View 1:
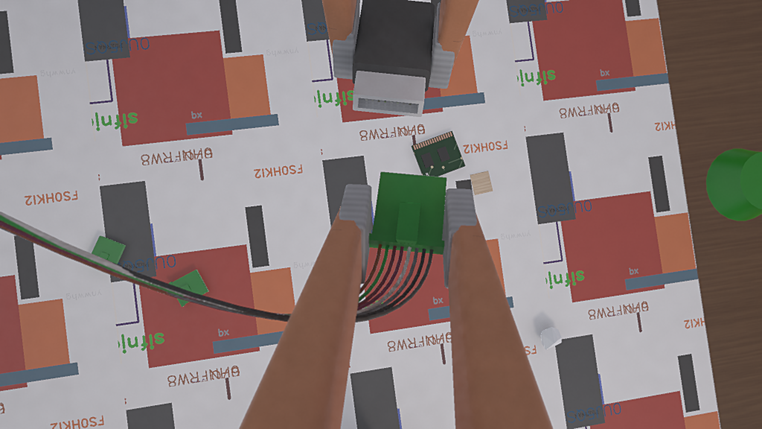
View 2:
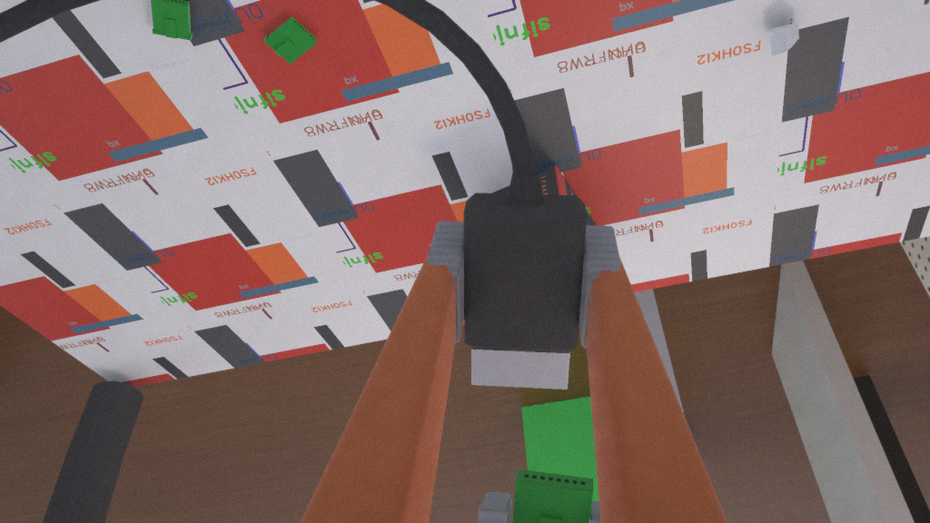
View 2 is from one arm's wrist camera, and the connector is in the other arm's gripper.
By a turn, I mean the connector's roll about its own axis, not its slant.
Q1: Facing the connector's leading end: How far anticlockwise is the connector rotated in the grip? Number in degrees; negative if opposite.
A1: 0
